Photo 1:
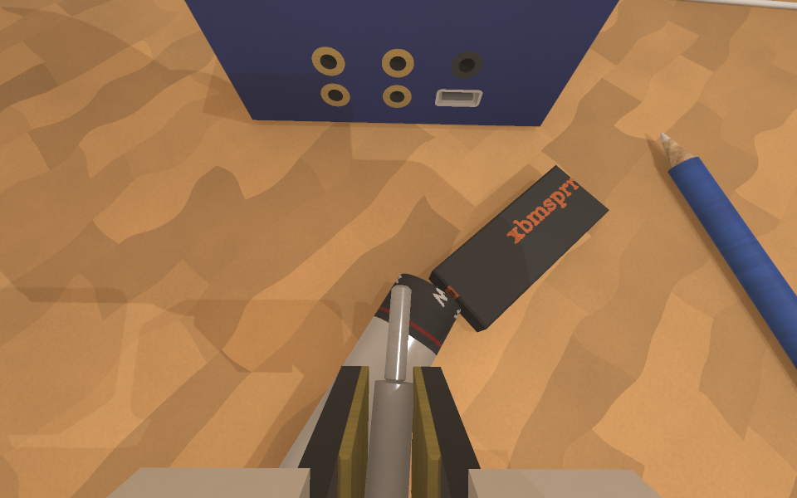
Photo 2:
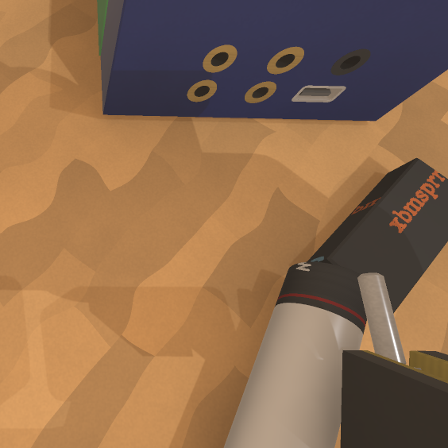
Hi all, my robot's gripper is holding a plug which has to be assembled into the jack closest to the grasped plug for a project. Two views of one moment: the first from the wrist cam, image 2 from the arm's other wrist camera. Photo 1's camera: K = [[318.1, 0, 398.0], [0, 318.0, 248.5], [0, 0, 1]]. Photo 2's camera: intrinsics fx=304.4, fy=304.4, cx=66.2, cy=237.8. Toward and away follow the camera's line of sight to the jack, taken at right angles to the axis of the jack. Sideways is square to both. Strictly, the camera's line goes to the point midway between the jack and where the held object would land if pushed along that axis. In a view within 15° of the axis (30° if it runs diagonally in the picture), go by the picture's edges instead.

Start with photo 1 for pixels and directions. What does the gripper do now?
Swing the plug's tail end 4 degrees right, pivoting on its tip. Move the plug 1.4 mm left and 2.4 mm farther from the camera. Then slide it straight in.
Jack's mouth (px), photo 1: (397, 63)
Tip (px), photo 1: (401, 286)
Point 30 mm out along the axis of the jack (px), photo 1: (396, 154)
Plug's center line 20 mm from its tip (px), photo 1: (393, 394)
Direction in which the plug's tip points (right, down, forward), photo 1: [0.07, -0.94, 0.32]
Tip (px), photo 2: (369, 274)
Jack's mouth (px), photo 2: (285, 60)
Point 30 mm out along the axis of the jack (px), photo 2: (312, 147)
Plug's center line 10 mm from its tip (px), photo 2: (381, 323)
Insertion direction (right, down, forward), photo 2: [0.01, -0.94, 0.34]
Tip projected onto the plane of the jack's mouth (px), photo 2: (295, 53)
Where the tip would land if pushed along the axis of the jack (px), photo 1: (403, 55)
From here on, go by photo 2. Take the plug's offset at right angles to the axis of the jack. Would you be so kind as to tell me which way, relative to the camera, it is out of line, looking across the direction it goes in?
Toward the camera
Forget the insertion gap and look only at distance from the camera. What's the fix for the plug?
Move it away from the camera.
